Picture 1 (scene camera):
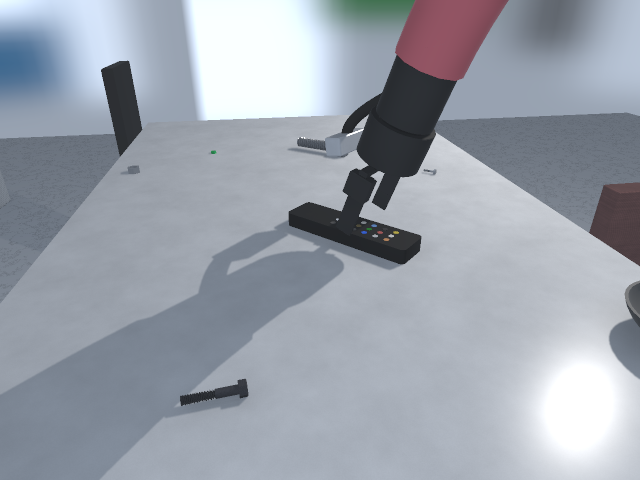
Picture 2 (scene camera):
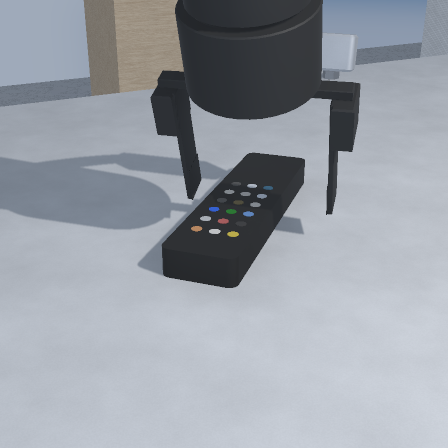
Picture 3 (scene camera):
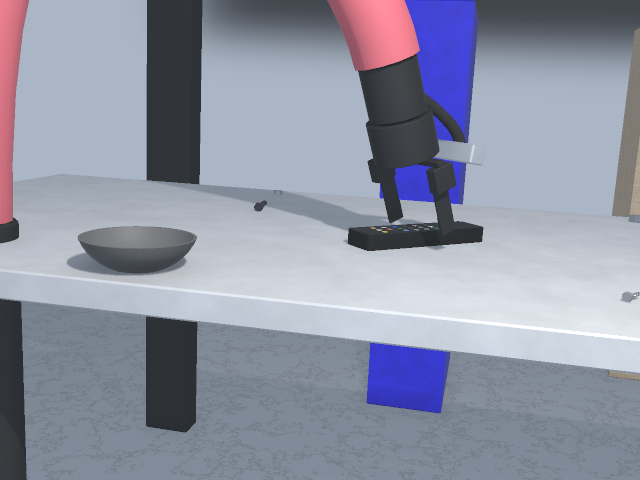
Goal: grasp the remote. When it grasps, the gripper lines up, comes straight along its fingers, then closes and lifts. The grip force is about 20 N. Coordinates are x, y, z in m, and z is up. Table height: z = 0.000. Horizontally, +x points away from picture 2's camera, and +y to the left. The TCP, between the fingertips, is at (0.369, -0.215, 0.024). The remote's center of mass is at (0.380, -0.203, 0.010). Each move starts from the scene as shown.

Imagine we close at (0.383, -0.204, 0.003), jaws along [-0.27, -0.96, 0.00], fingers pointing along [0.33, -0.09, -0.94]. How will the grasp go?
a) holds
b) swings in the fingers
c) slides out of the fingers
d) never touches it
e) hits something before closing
e

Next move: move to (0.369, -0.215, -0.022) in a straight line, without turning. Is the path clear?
No

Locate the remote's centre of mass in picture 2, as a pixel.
(243, 208)

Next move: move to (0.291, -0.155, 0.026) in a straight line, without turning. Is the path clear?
Yes

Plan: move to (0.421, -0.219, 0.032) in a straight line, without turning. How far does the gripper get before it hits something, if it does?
All the way

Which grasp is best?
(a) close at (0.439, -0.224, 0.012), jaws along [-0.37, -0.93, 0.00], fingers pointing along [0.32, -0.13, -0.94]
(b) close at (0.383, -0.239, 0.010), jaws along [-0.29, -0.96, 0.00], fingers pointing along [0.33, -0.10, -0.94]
(a)

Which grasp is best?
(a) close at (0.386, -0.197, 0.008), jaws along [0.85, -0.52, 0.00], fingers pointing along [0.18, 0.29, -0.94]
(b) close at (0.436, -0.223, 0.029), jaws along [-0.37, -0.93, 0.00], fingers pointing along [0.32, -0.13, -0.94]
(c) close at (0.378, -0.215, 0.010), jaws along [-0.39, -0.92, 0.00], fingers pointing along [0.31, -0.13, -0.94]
(c)

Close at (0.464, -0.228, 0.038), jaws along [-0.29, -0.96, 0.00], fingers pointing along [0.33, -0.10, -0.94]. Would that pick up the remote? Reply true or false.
false

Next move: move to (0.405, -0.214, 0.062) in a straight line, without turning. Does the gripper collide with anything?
No.
